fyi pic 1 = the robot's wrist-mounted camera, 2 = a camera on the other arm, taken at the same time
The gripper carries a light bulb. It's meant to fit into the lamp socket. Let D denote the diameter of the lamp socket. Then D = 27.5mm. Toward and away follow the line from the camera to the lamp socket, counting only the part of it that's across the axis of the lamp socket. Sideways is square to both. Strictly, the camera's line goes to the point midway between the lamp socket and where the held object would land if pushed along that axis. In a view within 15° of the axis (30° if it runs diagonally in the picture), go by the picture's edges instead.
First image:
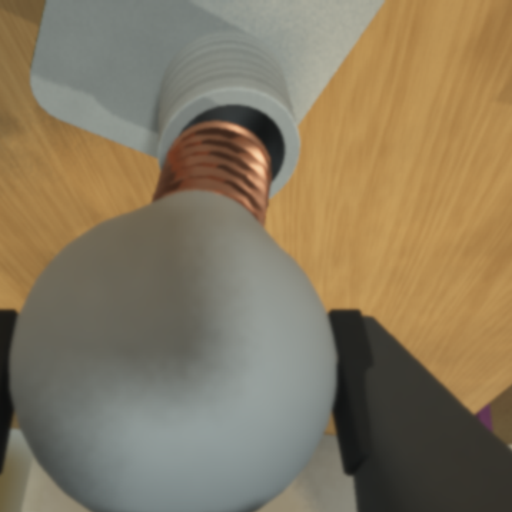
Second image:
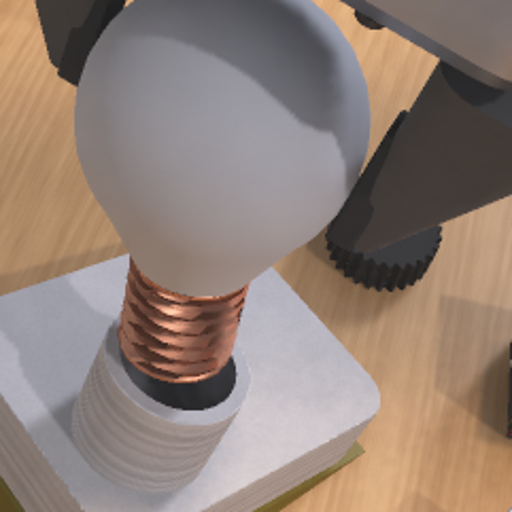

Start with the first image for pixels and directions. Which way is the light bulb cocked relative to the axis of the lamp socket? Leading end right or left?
right
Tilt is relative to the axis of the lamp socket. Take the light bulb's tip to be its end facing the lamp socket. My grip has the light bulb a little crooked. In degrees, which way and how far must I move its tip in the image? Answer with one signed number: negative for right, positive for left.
11°
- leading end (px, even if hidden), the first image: [218, 168]
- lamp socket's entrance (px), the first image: [228, 158]
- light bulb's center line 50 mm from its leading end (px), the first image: [181, 330]
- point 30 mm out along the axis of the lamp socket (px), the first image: [237, 242]
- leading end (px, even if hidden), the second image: [174, 343]
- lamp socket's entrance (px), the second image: [178, 360]
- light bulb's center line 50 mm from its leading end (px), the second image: [213, 159]
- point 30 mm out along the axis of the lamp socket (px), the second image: [225, 271]
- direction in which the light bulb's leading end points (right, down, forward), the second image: [-0.16, 0.74, 0.65]
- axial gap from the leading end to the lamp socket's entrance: 3.9 mm
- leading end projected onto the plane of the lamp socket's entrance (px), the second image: [168, 354]
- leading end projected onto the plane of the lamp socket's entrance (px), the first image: [217, 158]
